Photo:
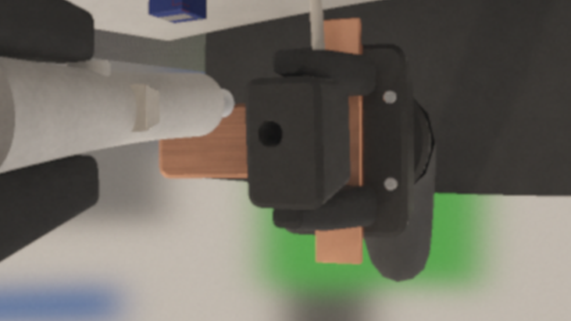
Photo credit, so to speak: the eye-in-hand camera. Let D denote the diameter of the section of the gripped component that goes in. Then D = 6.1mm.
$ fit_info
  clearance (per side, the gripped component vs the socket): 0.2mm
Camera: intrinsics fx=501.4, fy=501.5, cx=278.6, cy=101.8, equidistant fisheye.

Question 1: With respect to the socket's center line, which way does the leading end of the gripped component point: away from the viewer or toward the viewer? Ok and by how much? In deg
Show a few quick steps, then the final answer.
If it were straight, the gripped component would be seen about 25° from end-on
It's seen about 22° from end-on
Its back end leans 25 - 22 = 3° toward the viewer, so its leading end points away from the viewer
Answer: Away, 3 deg
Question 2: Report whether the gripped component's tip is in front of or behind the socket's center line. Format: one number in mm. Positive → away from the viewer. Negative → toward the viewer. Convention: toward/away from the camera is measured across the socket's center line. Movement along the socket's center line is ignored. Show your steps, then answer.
Leading end at (220, 103), socket at (270, 133)
Gap along the axis ≈ 20.9 mm
Pushed straight in, it lands at (256, 102)
Its miss has a component of 10.1 px away from the viewer
Scale that way ≈ 3.8 px/mm
Offset = 10.1 / 3.8 = 2.7 mm
Answer: 2.7
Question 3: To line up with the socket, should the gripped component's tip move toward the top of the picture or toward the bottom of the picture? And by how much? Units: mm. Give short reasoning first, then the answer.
Leading end at (220, 103), socket at (270, 133)
Gap along the axis ≈ 20.9 mm
Pushed straight in, it lands at (256, 102)
Its miss has a component of 33.3 px toward the top of the picture
Scale that way ≈ 4.05 px/mm
Offset = 33.3 / 4.05 = 8.2 mm
Answer: Down, 8.2 mm
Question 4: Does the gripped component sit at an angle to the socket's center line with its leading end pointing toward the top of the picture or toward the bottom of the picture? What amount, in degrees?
Up, 1 deg
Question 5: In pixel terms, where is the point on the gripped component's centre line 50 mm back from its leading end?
(67, 110)
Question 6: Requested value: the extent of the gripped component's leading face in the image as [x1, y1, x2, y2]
[207, 88, 234, 117]
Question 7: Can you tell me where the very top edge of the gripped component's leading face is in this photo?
(218, 88)
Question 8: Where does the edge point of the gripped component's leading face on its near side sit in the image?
(234, 101)
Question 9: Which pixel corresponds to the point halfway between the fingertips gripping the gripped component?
(76, 108)
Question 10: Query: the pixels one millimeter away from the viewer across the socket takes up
3.8
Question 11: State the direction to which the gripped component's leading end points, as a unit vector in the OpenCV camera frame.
[0.26, -0.02, 0.97]
